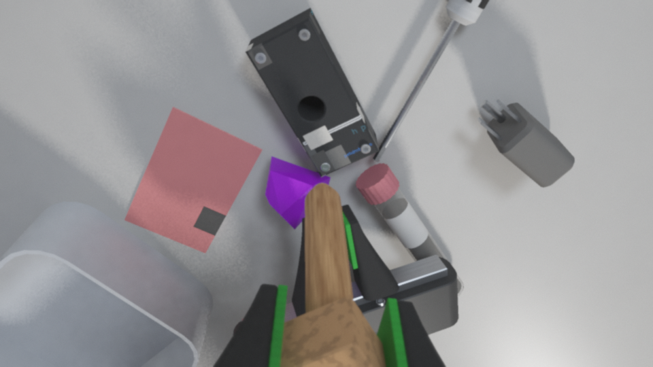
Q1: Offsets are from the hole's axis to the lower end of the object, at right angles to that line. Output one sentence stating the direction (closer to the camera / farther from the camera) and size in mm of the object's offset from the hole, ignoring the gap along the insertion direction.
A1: The object is 4 mm farther from the camera.
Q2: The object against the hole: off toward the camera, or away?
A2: away
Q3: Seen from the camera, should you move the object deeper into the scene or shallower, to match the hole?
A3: Shallower
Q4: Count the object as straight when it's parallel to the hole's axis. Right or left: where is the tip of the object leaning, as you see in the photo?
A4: left
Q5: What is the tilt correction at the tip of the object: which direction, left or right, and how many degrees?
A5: Right, 2°
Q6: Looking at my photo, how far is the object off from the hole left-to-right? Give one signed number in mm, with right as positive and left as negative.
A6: +6 mm
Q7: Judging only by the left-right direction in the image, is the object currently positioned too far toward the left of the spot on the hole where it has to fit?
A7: No
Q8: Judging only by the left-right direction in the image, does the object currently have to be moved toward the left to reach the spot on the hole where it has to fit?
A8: Yes
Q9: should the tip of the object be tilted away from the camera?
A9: no
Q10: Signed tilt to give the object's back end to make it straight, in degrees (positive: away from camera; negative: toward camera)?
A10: +2°
